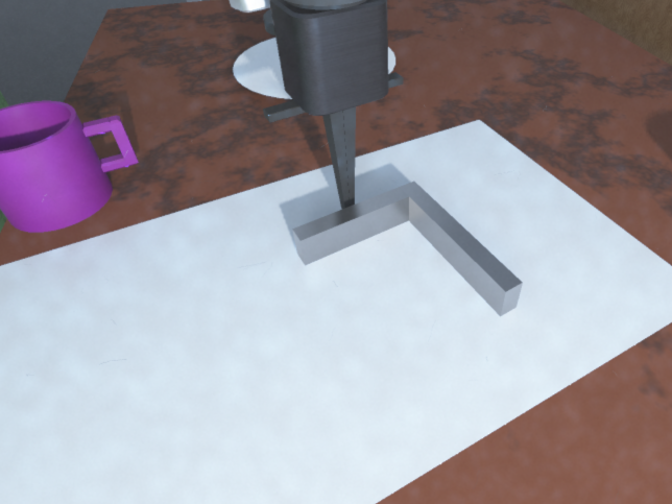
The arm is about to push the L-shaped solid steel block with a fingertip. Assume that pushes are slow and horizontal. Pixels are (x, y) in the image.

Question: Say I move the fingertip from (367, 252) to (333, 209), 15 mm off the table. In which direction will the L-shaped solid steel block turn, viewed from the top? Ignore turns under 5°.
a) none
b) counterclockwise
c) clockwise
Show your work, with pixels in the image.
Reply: In the image, it goes mostly up.
The center of mass is at (410, 234).
The push's line passes left of the center of mass.
Pushing up, left of the center of mass, turns it clockwise.
Answer: c
